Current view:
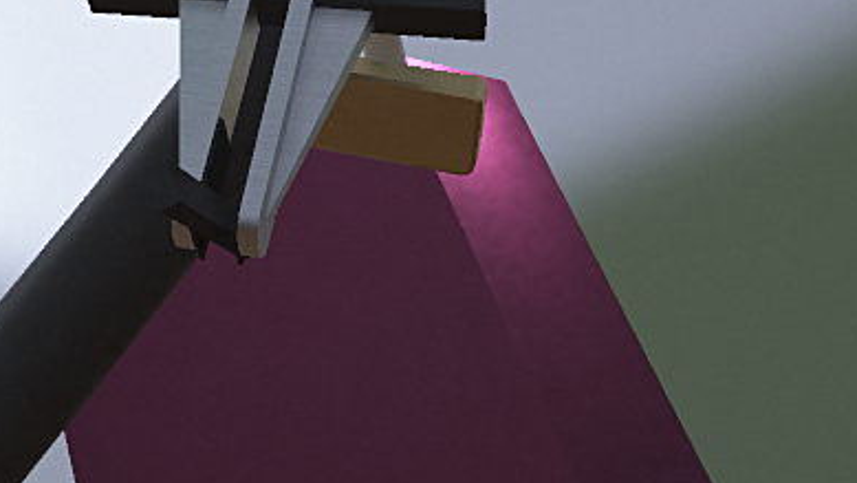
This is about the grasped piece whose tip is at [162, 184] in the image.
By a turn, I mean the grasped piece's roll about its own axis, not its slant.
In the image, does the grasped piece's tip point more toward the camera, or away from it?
Toward
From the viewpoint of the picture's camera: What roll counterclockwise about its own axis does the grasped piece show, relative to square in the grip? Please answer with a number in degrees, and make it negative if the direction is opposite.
29
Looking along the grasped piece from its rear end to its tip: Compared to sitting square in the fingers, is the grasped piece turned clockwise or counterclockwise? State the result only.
Clockwise
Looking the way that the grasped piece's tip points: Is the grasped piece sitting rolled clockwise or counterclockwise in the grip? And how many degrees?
Clockwise, 29°
